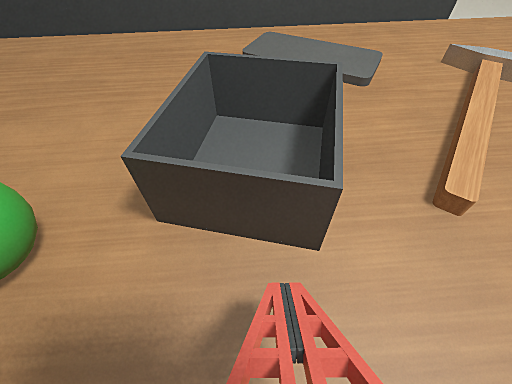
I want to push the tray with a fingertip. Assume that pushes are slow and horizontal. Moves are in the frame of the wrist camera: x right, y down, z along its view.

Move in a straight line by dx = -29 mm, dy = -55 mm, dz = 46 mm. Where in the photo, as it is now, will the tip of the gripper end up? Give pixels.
(224, 163)

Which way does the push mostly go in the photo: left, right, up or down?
up

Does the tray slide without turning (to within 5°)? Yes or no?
No

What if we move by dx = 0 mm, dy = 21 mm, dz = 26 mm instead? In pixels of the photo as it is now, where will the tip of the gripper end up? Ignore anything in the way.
(277, 310)

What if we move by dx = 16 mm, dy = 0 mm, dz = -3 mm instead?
(327, 290)

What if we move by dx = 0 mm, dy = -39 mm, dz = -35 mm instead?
(299, 190)

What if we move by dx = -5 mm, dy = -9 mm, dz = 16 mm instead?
(268, 255)
